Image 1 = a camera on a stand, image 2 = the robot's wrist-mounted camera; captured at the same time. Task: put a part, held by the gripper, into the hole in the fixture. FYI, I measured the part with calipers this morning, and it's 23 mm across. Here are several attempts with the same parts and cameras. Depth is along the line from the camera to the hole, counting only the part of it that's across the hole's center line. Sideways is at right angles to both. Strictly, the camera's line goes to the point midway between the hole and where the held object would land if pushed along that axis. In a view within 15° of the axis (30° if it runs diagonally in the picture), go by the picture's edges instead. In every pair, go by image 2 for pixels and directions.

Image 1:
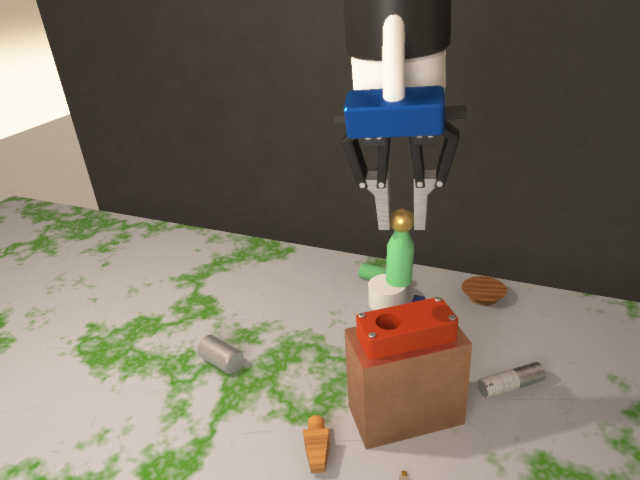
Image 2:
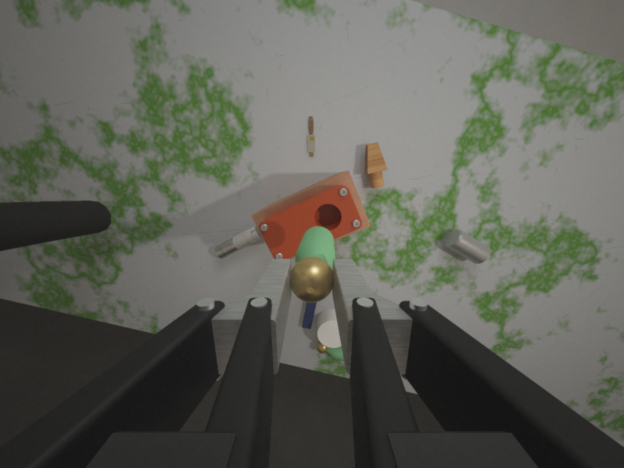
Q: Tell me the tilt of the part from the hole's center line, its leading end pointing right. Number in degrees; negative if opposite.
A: 2

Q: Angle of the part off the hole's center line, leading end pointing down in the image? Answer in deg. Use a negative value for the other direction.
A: 0
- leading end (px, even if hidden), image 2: (318, 241)

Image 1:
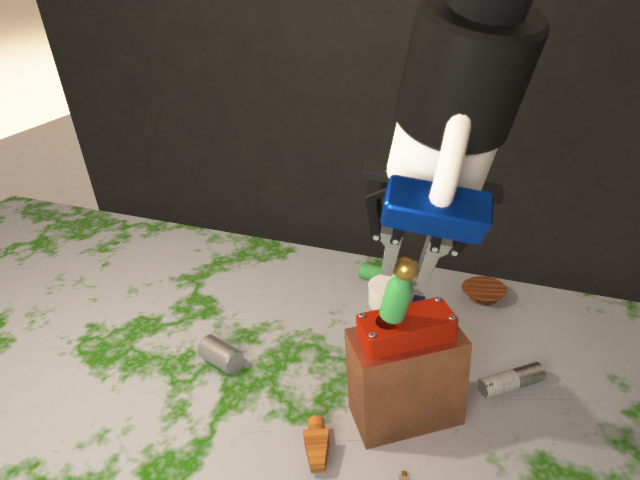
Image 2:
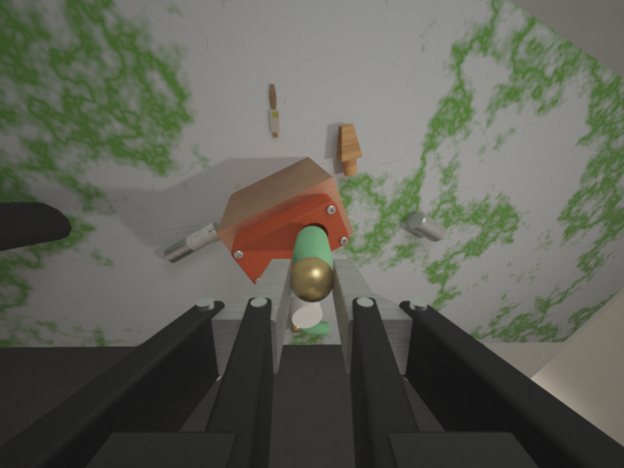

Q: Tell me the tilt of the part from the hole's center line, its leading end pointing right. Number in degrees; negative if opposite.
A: 6

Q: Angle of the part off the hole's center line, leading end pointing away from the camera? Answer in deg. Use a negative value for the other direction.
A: 17
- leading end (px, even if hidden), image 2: (312, 241)
